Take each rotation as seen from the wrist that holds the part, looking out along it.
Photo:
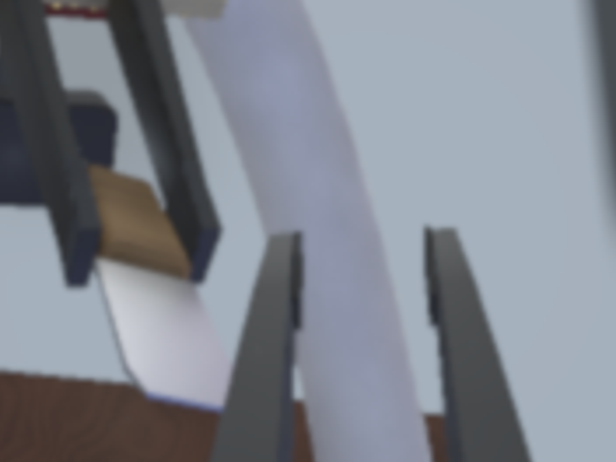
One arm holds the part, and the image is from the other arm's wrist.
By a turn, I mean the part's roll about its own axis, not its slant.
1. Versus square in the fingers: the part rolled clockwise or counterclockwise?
Counterclockwise
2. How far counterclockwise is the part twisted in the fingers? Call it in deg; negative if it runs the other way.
13
